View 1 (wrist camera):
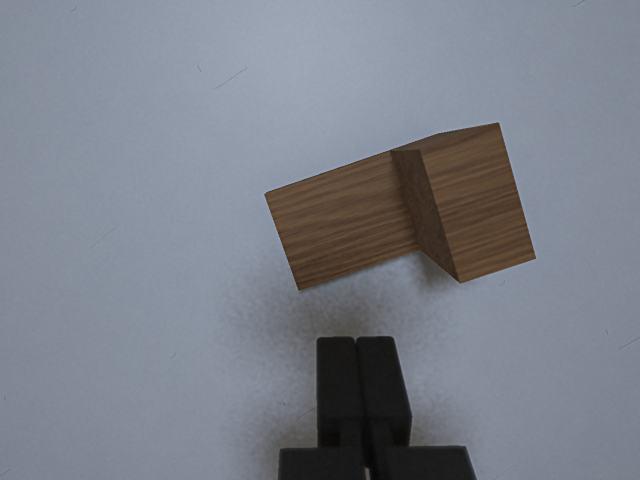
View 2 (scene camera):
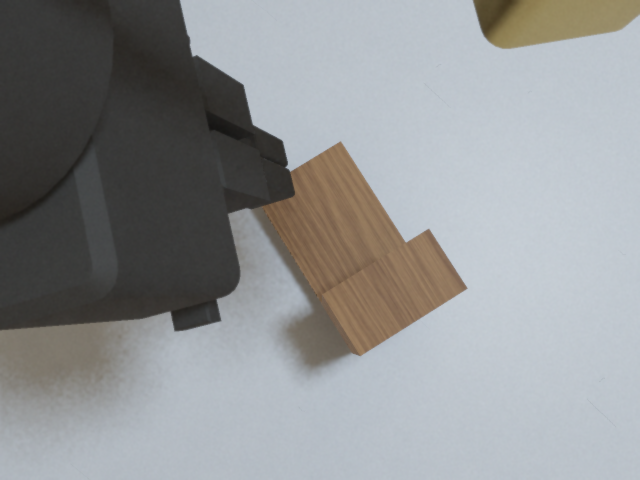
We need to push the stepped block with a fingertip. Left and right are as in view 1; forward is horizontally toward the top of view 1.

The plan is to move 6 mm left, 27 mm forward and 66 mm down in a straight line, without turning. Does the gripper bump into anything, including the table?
No
